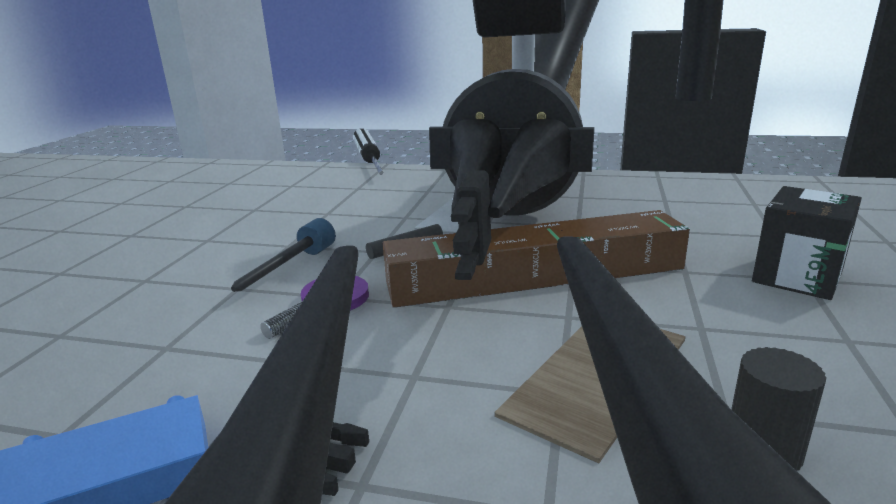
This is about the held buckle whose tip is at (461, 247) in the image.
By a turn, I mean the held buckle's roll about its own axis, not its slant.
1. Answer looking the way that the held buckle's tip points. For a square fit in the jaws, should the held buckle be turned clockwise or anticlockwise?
Anticlockwise

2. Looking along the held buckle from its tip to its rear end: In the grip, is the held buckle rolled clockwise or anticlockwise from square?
Anticlockwise

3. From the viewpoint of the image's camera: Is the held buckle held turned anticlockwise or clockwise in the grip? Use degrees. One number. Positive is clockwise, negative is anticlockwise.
-2
